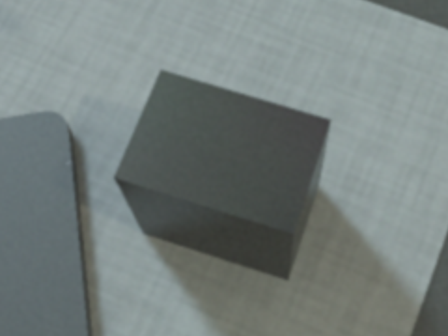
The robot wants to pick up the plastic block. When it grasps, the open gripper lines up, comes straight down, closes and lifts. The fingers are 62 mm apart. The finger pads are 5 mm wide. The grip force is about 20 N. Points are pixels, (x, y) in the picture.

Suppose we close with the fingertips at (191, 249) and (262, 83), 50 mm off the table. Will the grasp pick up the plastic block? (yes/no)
yes
